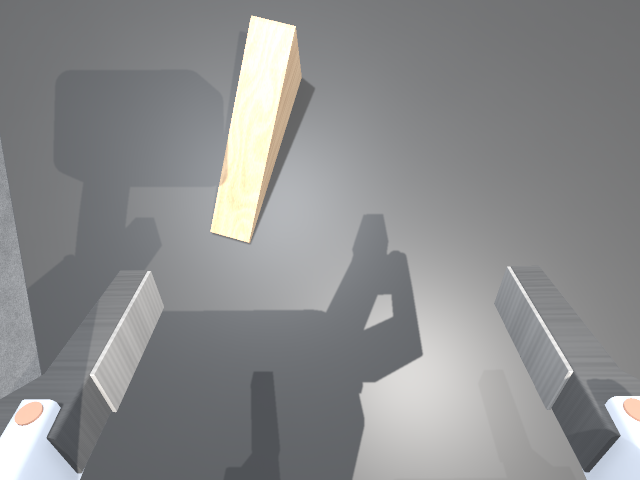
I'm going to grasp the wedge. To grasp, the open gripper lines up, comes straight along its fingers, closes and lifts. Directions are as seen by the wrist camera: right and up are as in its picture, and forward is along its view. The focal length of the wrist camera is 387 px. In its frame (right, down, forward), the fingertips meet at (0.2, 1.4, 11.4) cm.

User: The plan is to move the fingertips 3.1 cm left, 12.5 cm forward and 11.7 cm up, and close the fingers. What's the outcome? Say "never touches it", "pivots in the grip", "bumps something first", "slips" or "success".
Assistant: success

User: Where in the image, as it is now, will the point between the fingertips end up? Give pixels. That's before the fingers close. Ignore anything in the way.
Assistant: (272, 73)

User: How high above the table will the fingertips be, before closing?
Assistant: 1.2 cm
